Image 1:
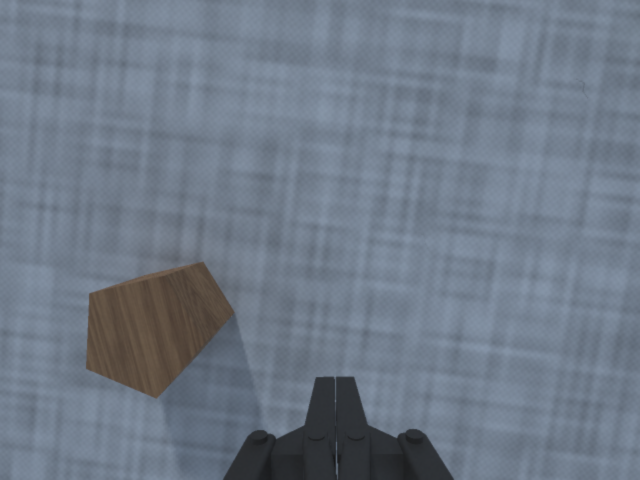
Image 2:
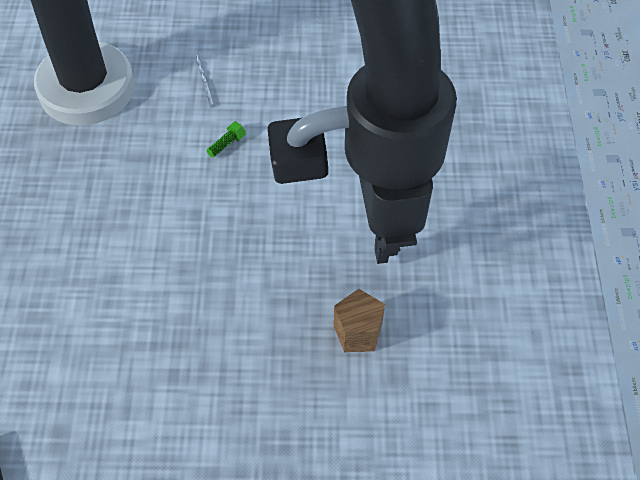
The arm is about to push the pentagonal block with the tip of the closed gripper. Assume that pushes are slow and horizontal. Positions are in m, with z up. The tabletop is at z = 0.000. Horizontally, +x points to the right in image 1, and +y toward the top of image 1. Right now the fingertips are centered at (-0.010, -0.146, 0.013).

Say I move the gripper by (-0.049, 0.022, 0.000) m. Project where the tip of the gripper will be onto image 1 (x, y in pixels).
(202, 329)

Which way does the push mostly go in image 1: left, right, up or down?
left

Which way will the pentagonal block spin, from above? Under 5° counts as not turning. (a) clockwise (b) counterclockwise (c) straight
c

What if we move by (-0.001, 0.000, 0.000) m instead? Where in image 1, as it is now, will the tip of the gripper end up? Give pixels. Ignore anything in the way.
(332, 388)

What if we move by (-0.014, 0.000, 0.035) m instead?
(286, 443)
